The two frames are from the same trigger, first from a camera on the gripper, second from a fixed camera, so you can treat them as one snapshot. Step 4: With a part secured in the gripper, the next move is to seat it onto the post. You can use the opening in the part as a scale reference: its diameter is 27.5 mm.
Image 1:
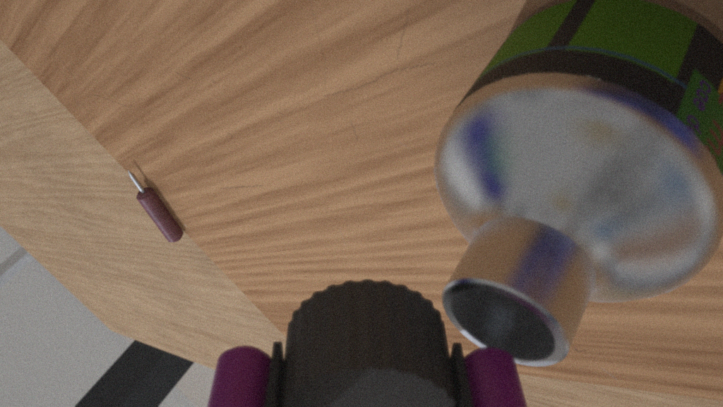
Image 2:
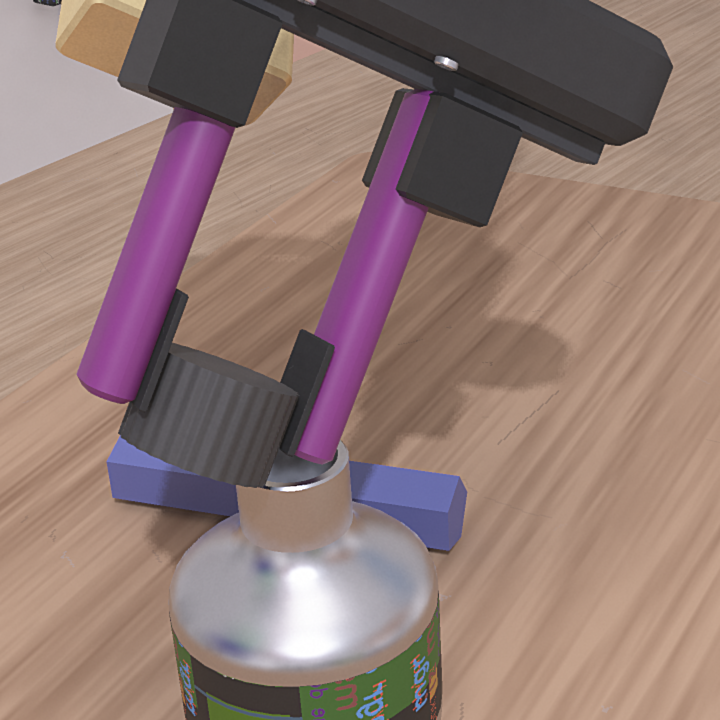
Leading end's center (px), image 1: [366, 335]
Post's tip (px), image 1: [500, 325]
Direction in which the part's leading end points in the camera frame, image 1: [-0.01, -0.61, 0.79]
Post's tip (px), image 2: [290, 456]
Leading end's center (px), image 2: [192, 457]
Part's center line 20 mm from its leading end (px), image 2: [224, 370]
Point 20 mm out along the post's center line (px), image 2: [283, 380]
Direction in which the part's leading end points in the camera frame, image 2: [-0.36, 0.93, 0.07]
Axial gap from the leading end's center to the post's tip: 11.5 mm
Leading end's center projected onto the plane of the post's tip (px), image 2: [198, 502]
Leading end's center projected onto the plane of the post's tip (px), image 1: [392, 294]

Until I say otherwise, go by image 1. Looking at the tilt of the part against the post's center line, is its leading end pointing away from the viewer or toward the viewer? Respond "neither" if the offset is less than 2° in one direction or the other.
Away

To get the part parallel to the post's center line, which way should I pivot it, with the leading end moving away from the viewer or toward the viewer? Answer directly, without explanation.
Toward

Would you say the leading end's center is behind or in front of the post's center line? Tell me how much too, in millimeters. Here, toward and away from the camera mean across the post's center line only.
Behind, 12.6 mm

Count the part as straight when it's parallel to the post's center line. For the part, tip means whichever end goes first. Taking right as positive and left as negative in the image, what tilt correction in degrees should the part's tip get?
28°

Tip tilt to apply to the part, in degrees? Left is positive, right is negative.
-28°

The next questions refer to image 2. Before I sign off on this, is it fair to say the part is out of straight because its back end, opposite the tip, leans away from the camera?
Yes

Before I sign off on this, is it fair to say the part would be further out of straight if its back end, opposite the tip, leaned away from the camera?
Yes

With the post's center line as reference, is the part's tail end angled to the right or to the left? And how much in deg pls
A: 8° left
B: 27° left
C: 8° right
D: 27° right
D
